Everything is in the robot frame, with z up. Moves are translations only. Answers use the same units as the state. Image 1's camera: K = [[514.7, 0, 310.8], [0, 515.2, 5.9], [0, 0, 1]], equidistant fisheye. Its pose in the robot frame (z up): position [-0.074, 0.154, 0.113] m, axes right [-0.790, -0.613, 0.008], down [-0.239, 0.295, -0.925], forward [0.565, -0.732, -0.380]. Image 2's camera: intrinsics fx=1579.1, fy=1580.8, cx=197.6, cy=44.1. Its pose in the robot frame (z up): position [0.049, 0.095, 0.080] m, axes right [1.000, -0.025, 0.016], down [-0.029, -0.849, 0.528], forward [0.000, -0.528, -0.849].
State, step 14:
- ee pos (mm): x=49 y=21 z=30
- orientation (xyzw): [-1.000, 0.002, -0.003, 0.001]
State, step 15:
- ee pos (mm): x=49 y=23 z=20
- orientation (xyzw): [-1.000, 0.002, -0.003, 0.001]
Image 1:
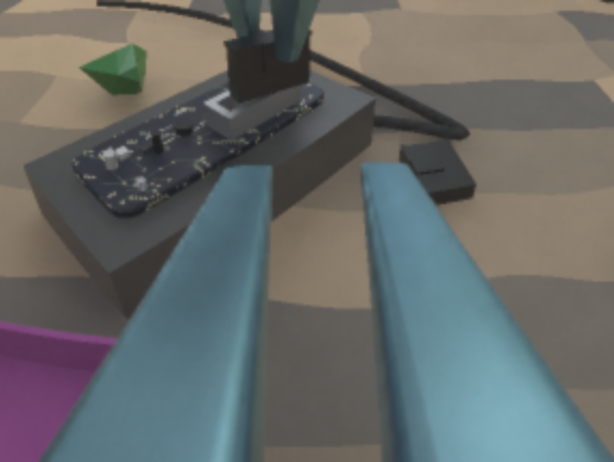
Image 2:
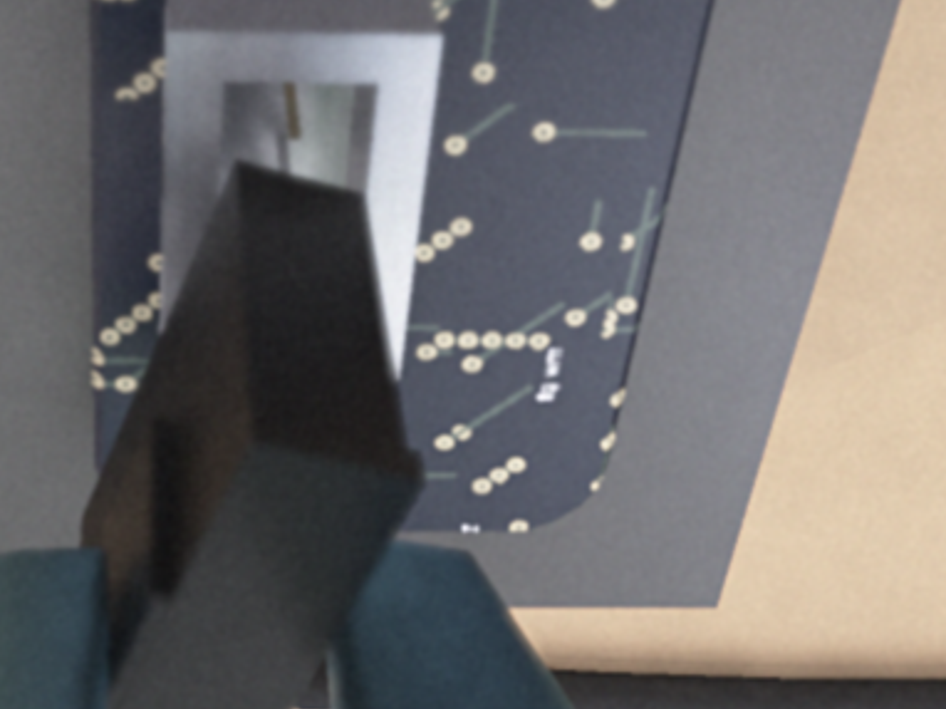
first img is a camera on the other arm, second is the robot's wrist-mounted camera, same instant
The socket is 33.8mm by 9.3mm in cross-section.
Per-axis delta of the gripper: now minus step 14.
x=0 y=2 z=-10
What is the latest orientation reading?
[-1.000, 0.002, -0.003, 0.001]
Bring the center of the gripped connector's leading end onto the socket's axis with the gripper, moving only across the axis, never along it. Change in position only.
x=5 y=5 z=0
